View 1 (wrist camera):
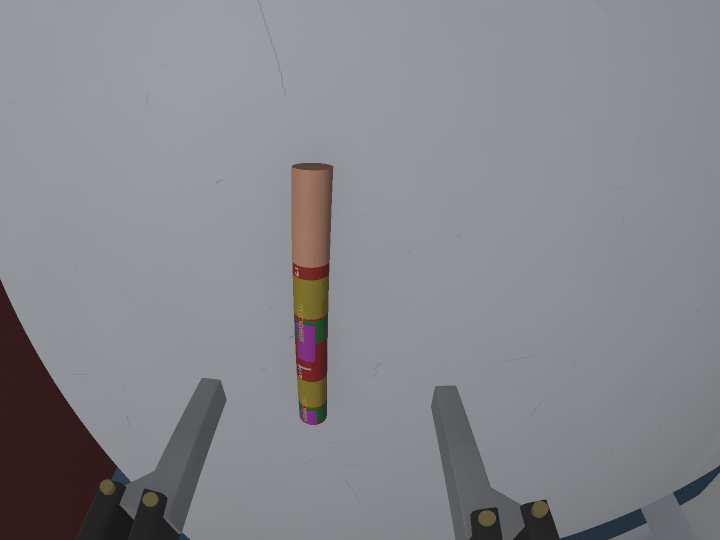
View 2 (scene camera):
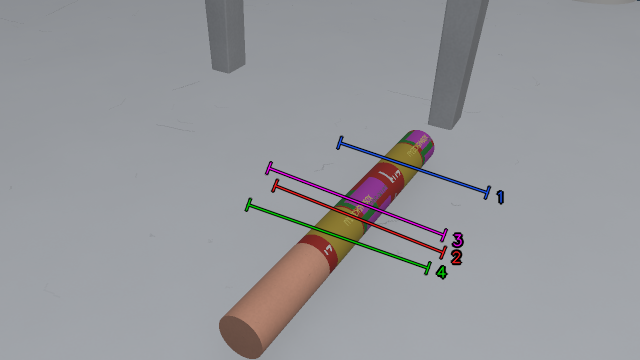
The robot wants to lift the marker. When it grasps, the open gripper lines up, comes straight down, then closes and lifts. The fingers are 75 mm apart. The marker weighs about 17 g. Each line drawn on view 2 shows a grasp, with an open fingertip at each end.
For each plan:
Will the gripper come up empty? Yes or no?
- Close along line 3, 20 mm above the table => Yes
